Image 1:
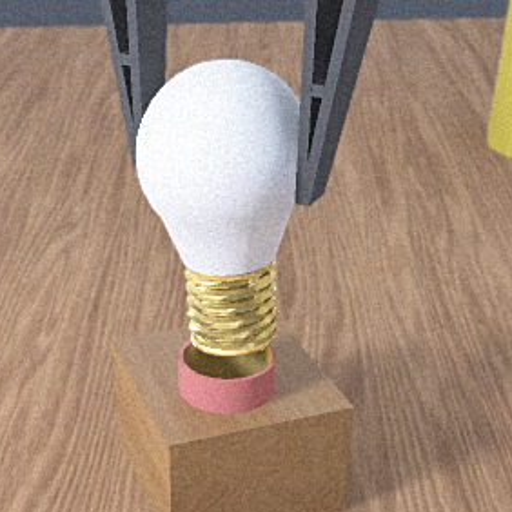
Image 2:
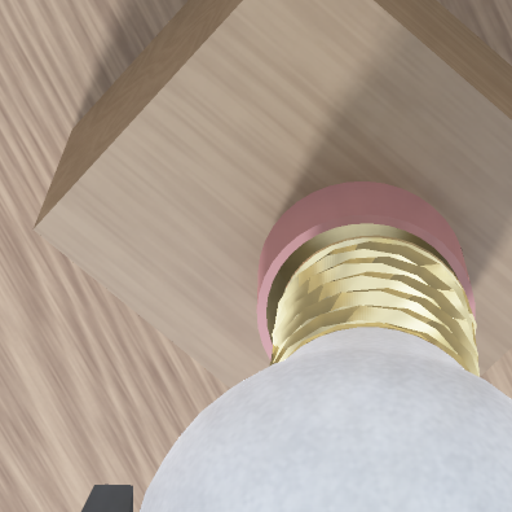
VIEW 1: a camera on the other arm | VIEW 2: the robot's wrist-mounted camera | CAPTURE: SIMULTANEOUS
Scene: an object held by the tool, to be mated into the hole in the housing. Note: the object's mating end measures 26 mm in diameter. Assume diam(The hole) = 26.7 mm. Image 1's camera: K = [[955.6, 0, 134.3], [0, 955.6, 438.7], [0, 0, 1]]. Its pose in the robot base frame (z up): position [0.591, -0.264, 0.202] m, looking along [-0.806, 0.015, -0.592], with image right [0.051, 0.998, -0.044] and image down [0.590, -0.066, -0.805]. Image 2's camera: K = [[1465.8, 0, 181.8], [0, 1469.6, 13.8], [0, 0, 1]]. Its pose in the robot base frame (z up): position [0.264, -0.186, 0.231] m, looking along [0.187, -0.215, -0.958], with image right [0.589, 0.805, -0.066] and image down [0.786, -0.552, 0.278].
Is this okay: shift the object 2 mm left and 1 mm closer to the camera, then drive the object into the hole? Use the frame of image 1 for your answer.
Not yet. Tilt the object's rear end 4° right, pivoting on its leading end. Then make that move, and slide it straight in.

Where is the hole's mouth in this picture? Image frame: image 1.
(227, 355)

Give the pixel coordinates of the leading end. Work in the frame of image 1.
(233, 336)

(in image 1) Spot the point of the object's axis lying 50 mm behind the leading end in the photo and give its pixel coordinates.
(224, 172)

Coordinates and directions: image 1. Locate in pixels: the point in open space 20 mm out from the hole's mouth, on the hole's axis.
(228, 295)

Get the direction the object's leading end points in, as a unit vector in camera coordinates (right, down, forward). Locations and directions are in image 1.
[0.10, 0.82, 0.56]

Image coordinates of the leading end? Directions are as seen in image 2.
(374, 321)

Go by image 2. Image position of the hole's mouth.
(365, 315)

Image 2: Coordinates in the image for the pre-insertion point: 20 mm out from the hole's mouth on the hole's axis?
(374, 393)

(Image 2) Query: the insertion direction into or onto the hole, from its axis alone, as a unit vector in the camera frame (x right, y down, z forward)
[0.07, -0.28, 0.96]

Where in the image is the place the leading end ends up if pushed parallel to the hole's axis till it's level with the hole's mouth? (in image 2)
(372, 301)

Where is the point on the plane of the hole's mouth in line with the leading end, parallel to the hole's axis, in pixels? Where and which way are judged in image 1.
(232, 352)
